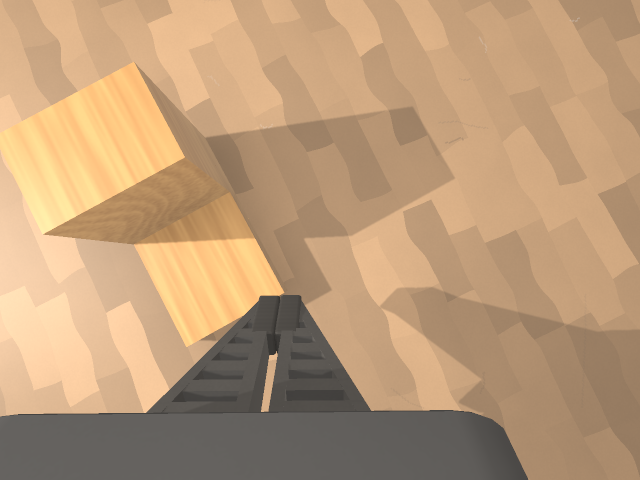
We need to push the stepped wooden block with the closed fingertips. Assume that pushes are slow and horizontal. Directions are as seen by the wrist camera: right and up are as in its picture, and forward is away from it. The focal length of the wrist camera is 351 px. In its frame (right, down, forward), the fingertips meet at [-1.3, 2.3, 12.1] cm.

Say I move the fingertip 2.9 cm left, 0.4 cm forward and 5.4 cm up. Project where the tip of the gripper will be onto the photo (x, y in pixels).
[200, 151]

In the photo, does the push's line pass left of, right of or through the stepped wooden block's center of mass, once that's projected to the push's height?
Right of it

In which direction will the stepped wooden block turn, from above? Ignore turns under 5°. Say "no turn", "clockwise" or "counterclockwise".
counterclockwise
